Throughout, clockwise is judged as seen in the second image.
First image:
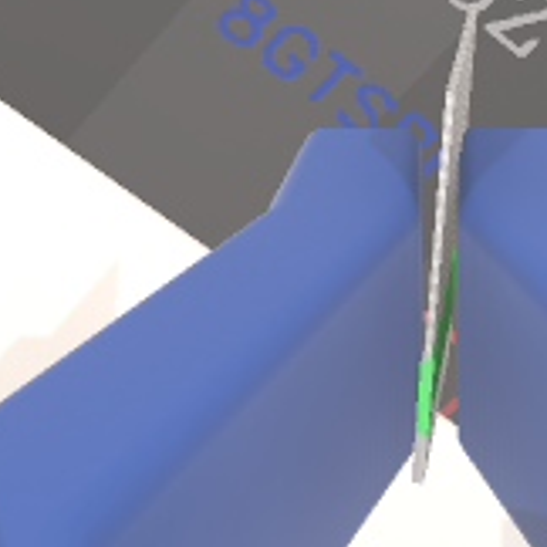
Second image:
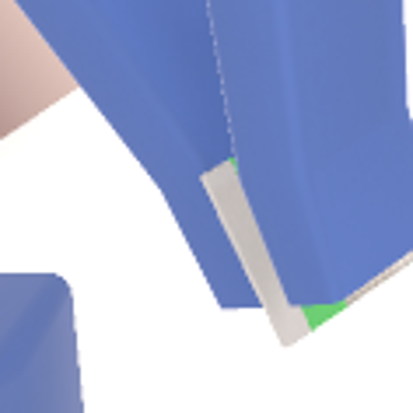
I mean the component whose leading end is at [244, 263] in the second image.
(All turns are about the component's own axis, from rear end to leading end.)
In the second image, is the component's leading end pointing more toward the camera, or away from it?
Toward
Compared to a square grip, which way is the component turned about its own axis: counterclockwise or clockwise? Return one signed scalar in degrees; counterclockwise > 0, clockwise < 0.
5
